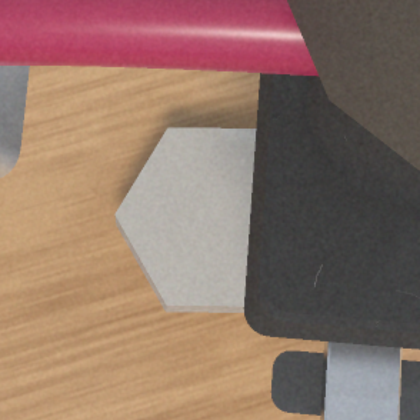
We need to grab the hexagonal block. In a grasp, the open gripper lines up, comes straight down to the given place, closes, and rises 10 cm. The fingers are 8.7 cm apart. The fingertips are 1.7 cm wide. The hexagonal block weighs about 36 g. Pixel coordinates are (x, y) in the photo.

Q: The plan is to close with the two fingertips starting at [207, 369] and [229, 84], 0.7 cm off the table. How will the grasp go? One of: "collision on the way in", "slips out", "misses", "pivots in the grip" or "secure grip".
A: secure grip
